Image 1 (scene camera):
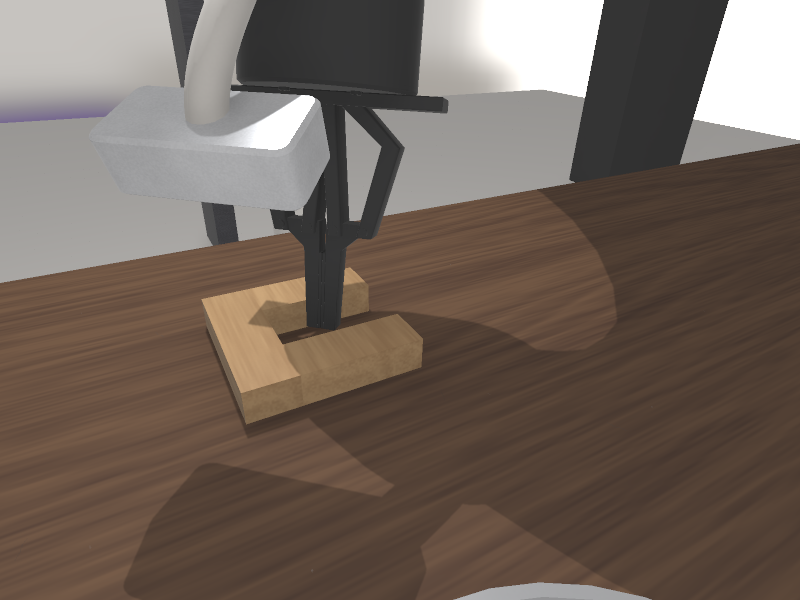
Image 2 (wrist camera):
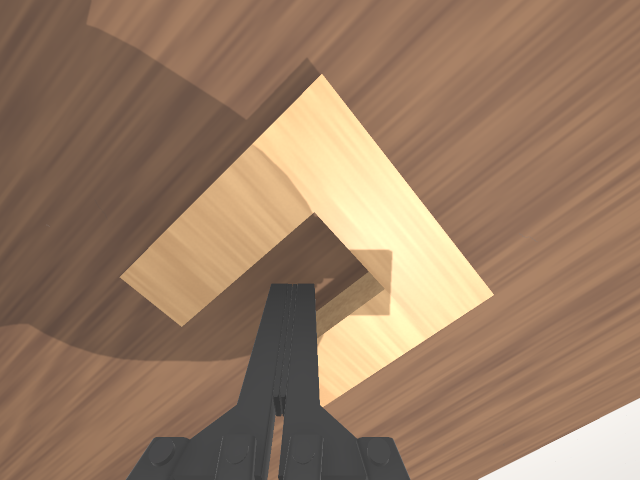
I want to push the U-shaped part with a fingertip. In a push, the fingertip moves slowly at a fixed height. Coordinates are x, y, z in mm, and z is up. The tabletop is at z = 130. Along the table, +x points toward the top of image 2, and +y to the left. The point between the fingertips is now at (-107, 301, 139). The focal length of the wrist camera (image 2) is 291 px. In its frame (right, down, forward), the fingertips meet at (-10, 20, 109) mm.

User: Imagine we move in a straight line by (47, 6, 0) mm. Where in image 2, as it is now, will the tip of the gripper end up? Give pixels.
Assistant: (270, 162)

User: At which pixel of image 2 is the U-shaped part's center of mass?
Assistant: (320, 265)

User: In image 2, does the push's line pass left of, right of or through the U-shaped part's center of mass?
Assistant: Left of it

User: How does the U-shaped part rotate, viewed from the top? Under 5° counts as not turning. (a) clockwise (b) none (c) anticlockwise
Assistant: a

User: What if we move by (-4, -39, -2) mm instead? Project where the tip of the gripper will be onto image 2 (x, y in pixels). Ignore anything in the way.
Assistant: (395, 299)
